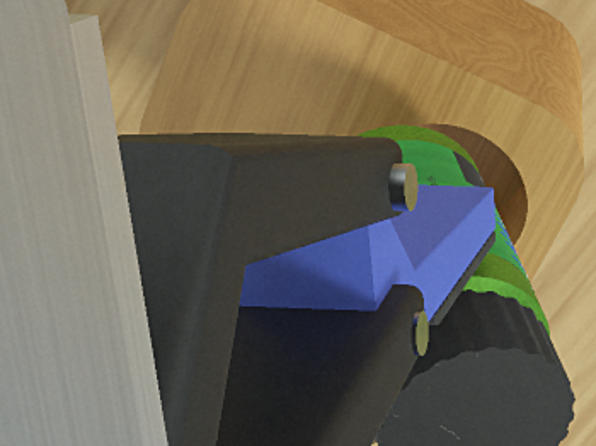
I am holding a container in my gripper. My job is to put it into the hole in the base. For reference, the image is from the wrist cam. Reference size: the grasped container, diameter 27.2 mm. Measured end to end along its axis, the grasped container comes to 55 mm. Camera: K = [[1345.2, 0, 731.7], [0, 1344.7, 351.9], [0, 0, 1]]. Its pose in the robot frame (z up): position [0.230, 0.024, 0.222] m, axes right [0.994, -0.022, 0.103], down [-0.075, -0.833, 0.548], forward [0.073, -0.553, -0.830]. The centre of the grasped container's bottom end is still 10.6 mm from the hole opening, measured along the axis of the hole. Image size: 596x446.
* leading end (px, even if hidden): (393, 194)
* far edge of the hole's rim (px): (425, 275)
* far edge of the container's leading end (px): (380, 254)
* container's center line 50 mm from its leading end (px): (470, 401)
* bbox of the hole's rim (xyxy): [352, 123, 527, 277]
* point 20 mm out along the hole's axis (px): (431, 262)
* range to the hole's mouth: 23.1 cm
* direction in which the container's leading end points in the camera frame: [-0.38, -0.63, 0.68]
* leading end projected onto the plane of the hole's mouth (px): (400, 165)
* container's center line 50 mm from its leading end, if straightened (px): (351, 373)
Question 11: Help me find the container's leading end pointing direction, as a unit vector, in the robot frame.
[-0.28, 0.15, -0.95]
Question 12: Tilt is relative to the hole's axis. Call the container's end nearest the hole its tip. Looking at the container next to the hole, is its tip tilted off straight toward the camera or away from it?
Its tip is tilted off toward the camera.
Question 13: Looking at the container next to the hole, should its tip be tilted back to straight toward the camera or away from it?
Its tip should be tilted back away from the camera.
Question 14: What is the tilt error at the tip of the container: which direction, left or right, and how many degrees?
Left, 18°
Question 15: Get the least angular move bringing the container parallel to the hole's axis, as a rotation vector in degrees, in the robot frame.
[-9, -16, 0]
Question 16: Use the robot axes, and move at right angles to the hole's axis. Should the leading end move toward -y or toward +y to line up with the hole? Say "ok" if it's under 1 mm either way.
-y
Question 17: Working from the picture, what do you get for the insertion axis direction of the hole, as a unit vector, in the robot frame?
[0.00, 0.00, -1.00]
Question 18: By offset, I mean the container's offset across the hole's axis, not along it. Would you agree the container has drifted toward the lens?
Yes
